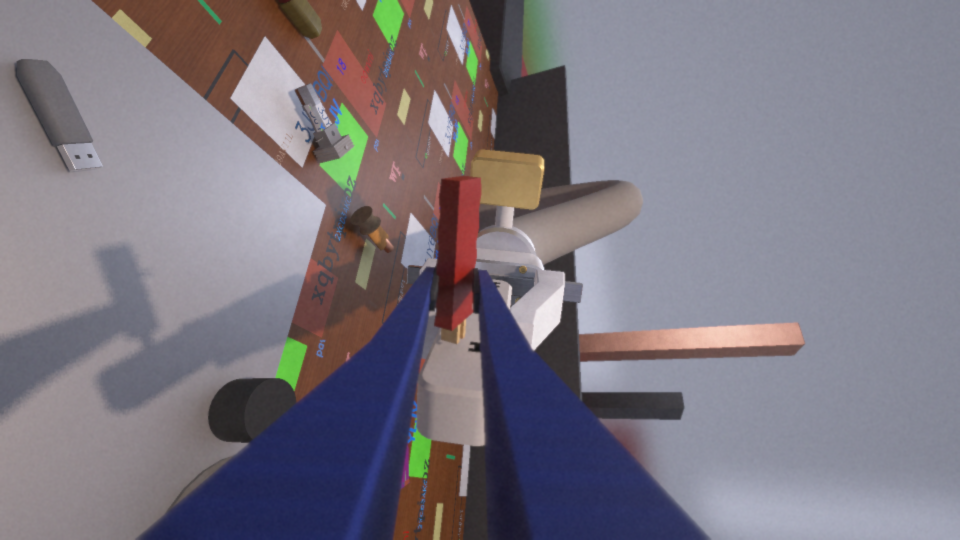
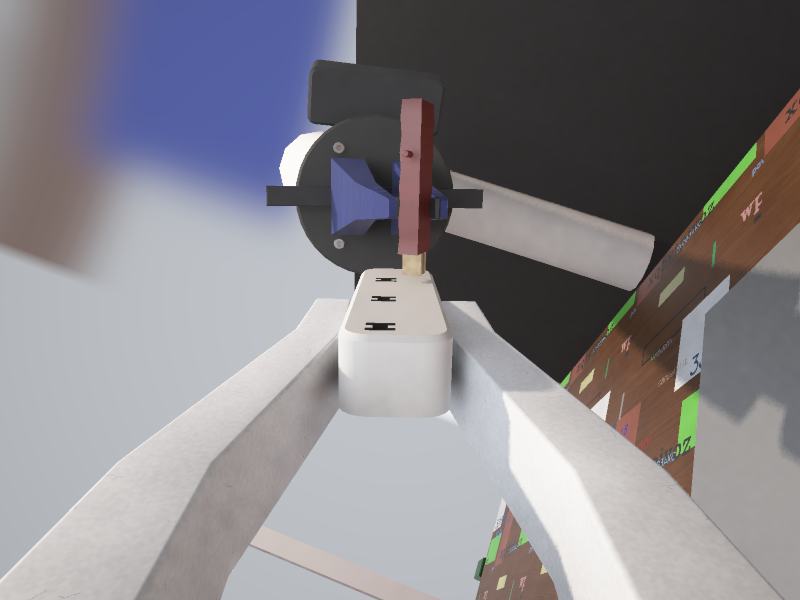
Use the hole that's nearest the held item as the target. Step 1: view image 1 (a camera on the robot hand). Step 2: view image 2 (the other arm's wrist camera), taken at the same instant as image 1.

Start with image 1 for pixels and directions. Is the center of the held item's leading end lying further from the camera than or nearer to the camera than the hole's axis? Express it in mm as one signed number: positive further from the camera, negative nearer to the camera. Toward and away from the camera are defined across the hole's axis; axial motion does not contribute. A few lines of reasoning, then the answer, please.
Image 1: tip at (453, 338), hole at (478, 347)
Image 2: tip at (413, 273), hole at (386, 279)
Let g be the gap along the axis, d the offset away from image 1's camera, and s the offset to the right in image 1
s ≈ -7.9 mm
In image 1 it looks 1.9 mm out along the axis: 0.87 g + 0.5 d + 0.02 s = 1.9
In image 2 it looks 1.8 mm out along the axis: 0.99 g - 0.17 d - 0.02 s = 1.8
Solving: g = 1.8 mm, d = 0.9 mm
=> 0.9
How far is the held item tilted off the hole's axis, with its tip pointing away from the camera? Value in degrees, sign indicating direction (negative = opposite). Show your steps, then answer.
If it were straight, the held item would be seen about 61° from end-on
It's seen about 61° from end-on
Its rear end leans 61 - 61 = 0°
=> 0
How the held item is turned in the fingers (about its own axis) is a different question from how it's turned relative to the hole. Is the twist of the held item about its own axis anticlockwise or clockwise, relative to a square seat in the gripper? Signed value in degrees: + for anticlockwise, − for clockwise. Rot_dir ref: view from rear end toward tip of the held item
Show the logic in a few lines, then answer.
Across its tip, its midline runs from (445, 336) to (461, 340)
Square in the fingers, that would run from (444, 338) to (462, 339)
So it's rolled about 26° clockwise
=> -26
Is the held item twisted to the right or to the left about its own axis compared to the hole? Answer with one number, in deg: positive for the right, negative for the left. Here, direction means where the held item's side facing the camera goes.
-18
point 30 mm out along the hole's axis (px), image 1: (486, 251)
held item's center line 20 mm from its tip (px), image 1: (456, 276)
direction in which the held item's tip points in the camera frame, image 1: [-0.07, 0.94, 0.32]
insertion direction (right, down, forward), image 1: [-0.07, 0.94, 0.32]
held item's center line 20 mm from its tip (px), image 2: (415, 203)
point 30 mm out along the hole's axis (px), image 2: (387, 173)
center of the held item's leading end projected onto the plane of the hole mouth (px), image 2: (413, 280)
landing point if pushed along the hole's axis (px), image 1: (452, 344)
